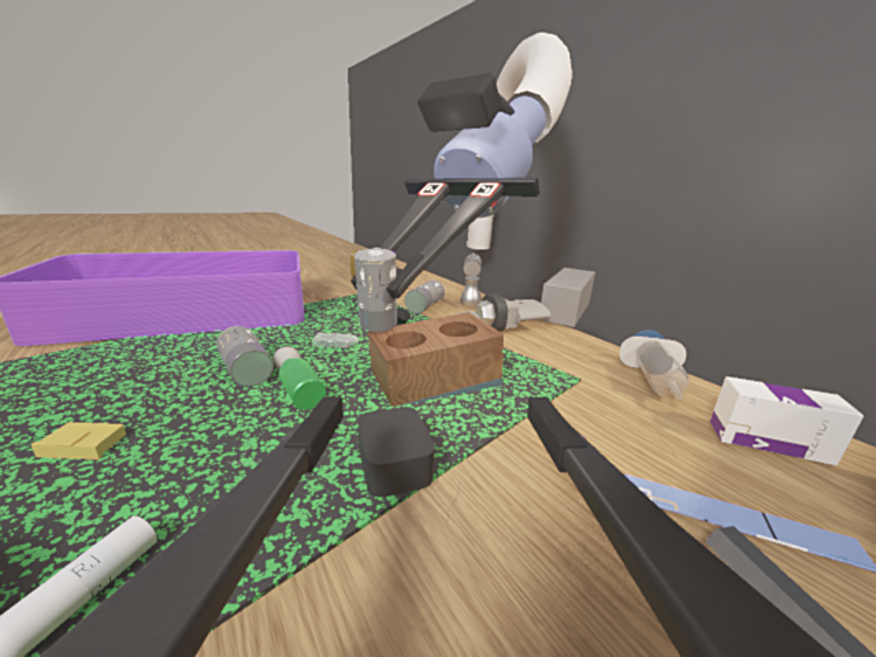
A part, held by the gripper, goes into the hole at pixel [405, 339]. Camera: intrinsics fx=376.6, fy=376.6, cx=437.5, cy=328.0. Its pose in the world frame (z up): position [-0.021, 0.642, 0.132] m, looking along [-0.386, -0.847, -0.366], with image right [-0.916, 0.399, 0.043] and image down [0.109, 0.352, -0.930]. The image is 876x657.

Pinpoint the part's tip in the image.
[378, 323]
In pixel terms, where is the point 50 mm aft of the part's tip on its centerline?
[375, 254]
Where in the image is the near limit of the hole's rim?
[407, 348]
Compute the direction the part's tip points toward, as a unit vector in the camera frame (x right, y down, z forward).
[-0.04, 0.88, 0.48]
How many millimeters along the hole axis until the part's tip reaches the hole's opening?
3 mm
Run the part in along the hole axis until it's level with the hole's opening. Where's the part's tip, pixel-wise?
[378, 327]
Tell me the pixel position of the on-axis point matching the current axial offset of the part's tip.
[405, 334]
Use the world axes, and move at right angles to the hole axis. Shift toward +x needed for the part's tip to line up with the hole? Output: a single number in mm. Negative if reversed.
-11
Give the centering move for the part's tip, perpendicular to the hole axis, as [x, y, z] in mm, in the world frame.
[-10.6, 27.7, 0.9]
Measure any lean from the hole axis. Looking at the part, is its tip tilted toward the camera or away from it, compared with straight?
away
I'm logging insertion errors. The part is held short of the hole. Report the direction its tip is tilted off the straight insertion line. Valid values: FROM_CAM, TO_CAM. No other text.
FROM_CAM
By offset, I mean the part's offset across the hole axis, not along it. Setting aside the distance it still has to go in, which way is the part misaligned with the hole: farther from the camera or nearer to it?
Farther
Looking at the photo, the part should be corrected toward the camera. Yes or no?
Yes
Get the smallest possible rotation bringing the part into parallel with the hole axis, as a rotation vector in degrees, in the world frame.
[6, 1, -1]
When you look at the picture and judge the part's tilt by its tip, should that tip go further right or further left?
The tip should go further right.
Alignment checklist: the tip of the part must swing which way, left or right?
right
